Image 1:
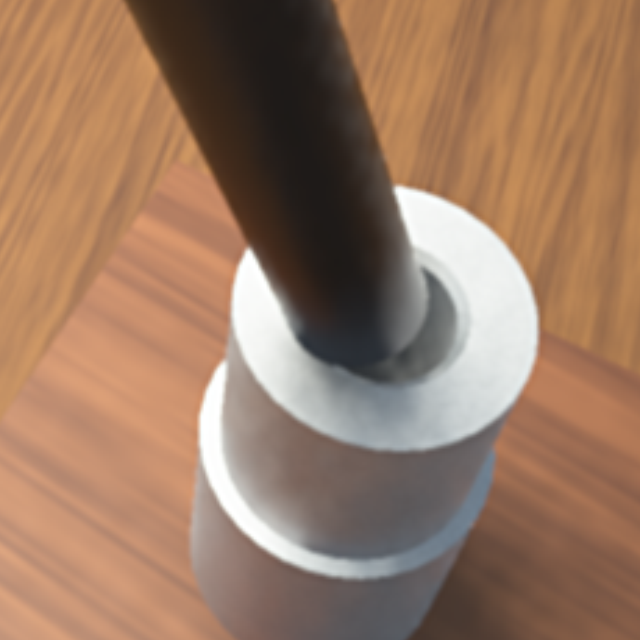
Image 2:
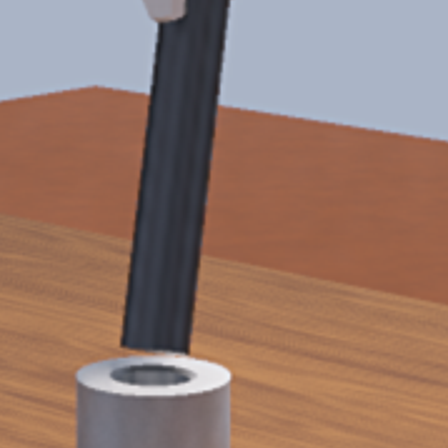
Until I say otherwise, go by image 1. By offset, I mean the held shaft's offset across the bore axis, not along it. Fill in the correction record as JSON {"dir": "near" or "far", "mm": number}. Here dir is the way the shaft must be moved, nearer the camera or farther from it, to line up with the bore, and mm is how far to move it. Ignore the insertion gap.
{"dir": "far", "mm": 2.4}
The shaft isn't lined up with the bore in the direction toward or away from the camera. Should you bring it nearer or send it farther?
Farther
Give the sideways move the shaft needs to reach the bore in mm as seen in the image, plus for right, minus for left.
+2.9 mm
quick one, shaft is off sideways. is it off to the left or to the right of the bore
to the left
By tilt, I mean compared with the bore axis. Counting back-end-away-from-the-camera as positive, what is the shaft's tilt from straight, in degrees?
-6.6 degrees
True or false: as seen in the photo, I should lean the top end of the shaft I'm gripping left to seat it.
False
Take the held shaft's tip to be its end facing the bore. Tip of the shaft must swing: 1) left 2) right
1
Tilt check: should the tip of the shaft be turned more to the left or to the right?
left
